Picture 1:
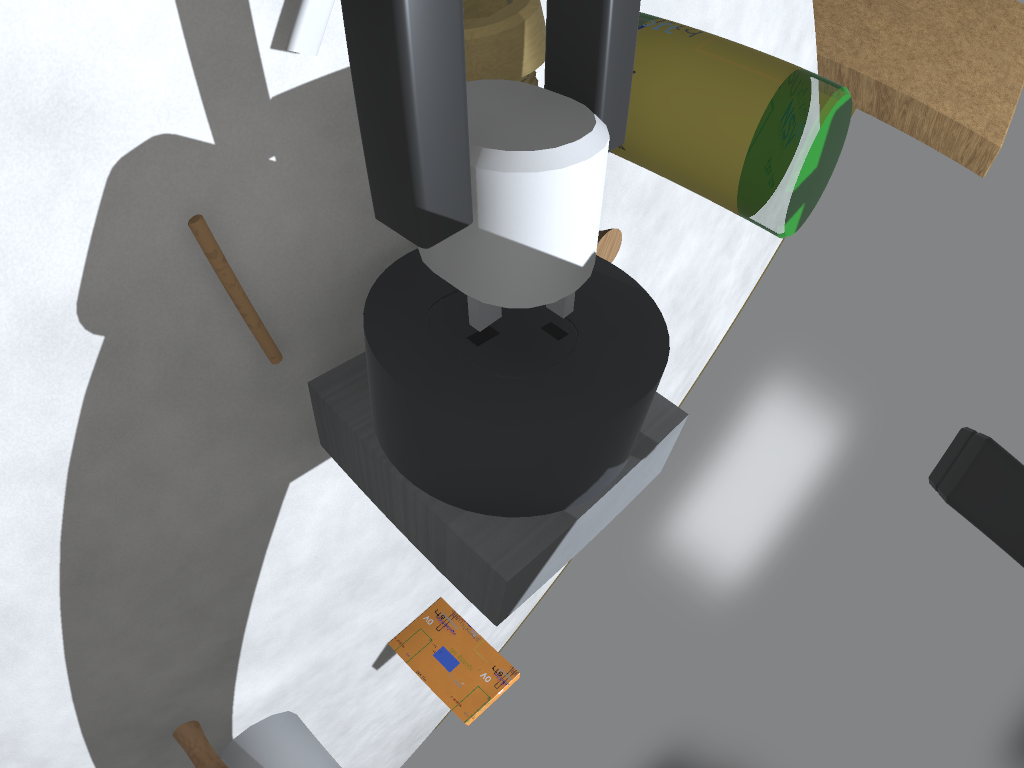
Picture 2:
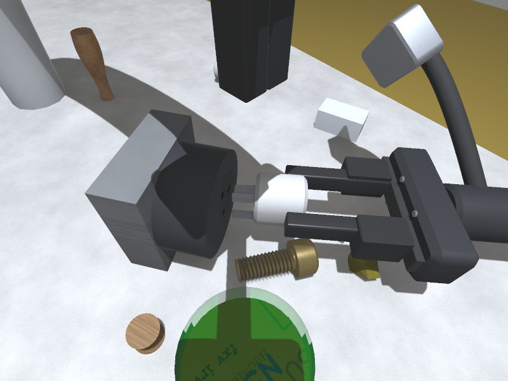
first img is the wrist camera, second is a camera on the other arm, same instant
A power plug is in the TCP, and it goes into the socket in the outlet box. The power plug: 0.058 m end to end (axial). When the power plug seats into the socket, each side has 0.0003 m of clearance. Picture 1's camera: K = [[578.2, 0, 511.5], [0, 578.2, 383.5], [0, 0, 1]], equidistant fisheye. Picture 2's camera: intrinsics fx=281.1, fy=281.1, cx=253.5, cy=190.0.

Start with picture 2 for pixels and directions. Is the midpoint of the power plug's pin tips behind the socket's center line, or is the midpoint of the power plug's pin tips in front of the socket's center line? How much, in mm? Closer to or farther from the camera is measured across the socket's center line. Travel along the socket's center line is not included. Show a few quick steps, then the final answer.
Picture 2: leading end at (233, 196), socket at (226, 195)
Picture 1: leading end at (505, 307), socket at (502, 324)
Let g be the gap along the axis, d the offset away from picture 2's camera, and s the offset downward in picture 2
s ≈ -0.1 mm
In picture 2 it looks 5.9 mm out along the axis: 0.98 g + 0.2 d = 5.9
In picture 1 it looks 0.2 mm across the axis (right is positive): -1.0 d + 0.05 s = 0.2
Solving: g = 6.1 mm, d = -0.2 mm
Final answer: in front, 0.2 mm
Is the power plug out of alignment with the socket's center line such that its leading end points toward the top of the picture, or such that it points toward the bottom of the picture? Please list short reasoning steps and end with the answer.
Leading end at (233, 196)
50 mm back along its center line: (294, 201)
If it were straight, that would be at (293, 208)
The difference has a component of 7.5 px toward the top of the picture
At about 1.23 px/mm, that's 7.5 / 1.23 = 6.1 mm
Its tail end leans asin(6.1 / 50) = 7° that way, so its leading end points toward the bottom of the picture
Final answer: down
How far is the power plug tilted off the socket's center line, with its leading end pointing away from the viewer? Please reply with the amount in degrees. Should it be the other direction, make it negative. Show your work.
If it were straight, the power plug would be seen about 80° from end-on
It's seen about 85° from end-on
Its tail end leans 85 - 80 = 5° away from the viewer, so its leading end points toward the viewer
Final answer: -5
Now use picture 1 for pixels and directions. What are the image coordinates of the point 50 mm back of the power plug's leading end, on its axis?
(504, 141)
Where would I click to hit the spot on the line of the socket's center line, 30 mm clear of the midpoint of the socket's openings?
(514, 231)
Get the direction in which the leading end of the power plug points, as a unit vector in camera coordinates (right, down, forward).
[0.00, 0.63, 0.78]
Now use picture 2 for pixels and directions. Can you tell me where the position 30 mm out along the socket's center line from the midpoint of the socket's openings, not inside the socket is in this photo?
(261, 202)
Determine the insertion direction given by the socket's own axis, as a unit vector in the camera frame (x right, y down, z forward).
[-0.98, -0.19, 0.11]
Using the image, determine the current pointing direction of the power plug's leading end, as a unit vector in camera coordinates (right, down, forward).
[-1.00, -0.08, 0.01]
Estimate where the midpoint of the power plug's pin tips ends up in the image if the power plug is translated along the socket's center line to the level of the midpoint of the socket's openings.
(226, 195)
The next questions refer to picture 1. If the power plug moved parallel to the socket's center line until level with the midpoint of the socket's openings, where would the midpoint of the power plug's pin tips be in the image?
(503, 325)
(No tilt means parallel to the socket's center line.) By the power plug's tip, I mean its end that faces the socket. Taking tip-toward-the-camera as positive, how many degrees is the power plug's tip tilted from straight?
-7 degrees
